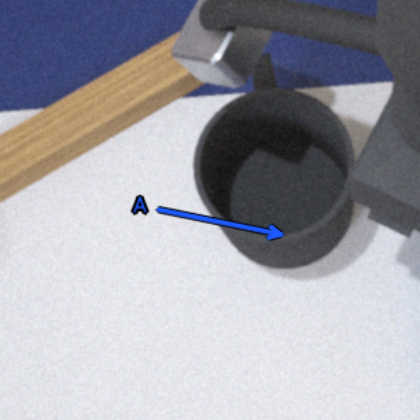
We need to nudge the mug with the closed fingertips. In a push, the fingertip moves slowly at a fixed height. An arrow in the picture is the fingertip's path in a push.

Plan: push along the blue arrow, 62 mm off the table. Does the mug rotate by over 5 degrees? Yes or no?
Yes
